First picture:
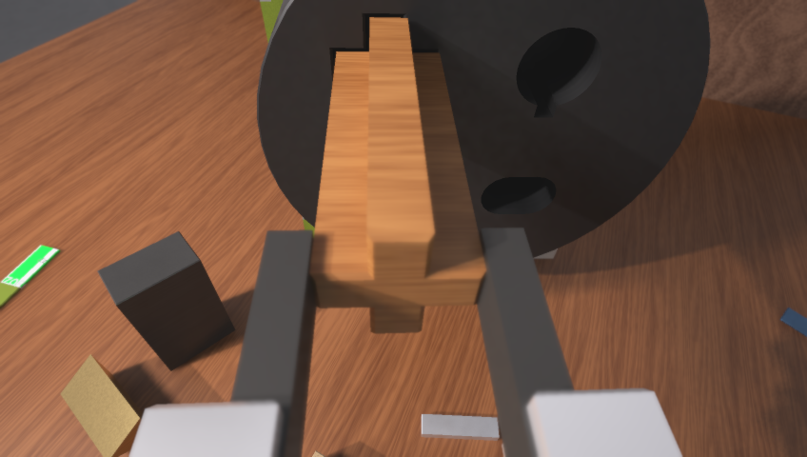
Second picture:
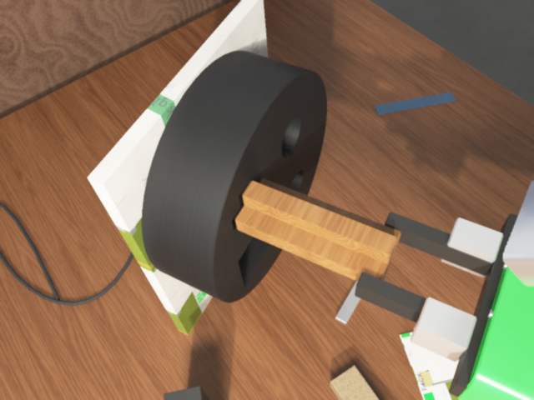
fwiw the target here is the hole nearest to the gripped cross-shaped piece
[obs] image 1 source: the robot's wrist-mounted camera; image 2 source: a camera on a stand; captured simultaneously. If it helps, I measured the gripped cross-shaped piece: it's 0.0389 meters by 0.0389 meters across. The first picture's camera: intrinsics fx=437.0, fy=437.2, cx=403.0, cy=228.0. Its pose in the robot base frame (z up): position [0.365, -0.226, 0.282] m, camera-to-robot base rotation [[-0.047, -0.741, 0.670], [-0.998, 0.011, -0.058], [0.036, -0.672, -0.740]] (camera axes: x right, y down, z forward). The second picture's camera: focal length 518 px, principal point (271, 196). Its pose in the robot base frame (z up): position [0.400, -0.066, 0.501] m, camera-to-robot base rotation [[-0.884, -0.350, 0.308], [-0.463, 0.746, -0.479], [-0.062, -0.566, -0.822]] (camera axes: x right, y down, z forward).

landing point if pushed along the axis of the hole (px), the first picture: (388, 67)
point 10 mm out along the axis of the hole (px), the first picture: (384, 81)
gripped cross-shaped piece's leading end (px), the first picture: (388, 67)
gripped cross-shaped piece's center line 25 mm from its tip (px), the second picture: (280, 215)

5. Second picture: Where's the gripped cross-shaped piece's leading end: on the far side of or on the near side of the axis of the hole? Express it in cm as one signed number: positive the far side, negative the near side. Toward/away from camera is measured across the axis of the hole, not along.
0.0
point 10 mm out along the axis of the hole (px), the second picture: (259, 209)
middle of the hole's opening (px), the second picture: (247, 204)
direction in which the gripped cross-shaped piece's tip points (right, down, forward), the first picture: [-0.05, -0.74, 0.67]
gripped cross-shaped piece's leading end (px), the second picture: (248, 203)
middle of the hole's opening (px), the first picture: (384, 68)

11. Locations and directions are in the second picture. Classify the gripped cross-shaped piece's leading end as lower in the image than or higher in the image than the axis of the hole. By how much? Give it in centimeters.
0.1 cm higher

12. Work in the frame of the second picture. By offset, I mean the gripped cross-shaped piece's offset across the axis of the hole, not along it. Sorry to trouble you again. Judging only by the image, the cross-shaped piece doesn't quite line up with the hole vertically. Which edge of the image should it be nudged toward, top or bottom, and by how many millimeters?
Bottom, 1 mm
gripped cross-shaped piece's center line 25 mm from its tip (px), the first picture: (389, 102)
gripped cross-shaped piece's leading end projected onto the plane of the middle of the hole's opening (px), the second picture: (248, 203)
